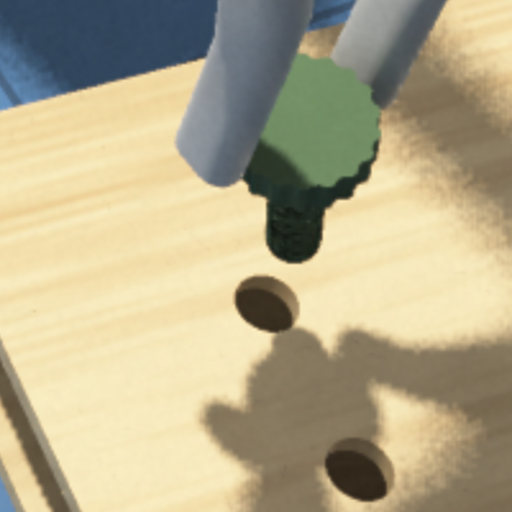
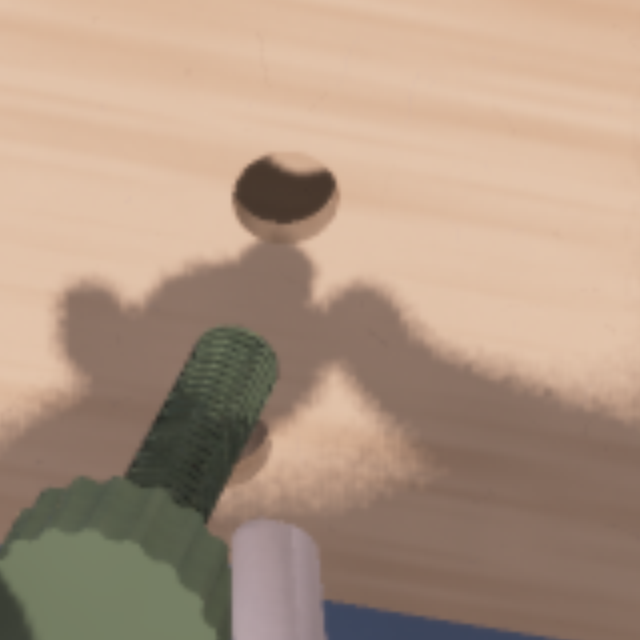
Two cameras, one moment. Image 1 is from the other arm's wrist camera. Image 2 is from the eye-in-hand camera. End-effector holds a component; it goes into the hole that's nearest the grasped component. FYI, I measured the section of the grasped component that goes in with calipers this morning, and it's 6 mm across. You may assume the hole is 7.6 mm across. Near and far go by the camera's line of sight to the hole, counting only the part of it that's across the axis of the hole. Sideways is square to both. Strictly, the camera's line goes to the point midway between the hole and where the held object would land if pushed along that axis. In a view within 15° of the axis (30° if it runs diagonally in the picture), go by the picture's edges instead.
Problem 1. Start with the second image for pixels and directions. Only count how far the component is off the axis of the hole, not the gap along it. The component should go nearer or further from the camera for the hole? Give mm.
Nearer, 1.1 mm.
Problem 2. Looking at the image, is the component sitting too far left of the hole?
Yes
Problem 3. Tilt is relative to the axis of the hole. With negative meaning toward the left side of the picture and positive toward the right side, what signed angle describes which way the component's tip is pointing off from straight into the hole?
+17°
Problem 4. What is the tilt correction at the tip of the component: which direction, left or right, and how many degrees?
Left, 17°
